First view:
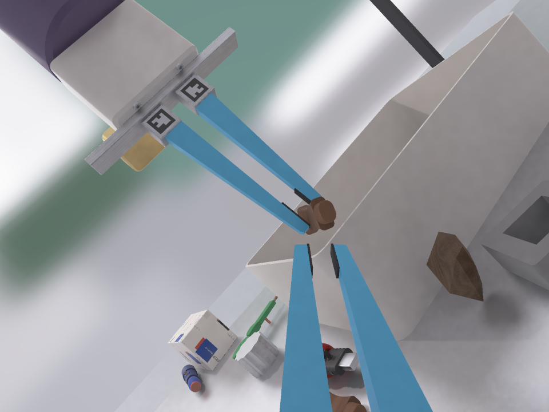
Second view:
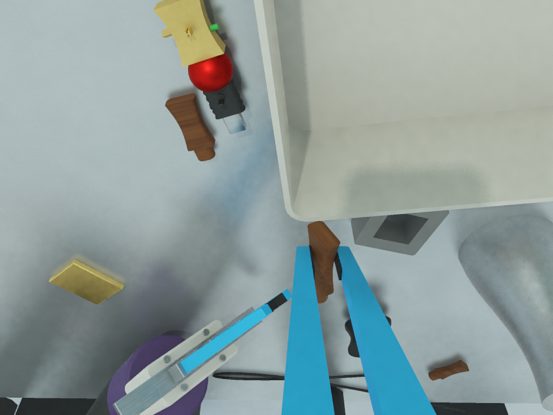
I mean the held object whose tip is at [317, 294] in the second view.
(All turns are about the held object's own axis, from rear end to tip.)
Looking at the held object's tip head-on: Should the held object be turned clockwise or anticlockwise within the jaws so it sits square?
Anticlockwise
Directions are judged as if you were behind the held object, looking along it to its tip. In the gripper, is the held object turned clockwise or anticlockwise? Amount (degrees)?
Anticlockwise, 26°
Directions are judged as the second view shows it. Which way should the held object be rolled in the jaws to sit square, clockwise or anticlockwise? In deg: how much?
Clockwise, 26°
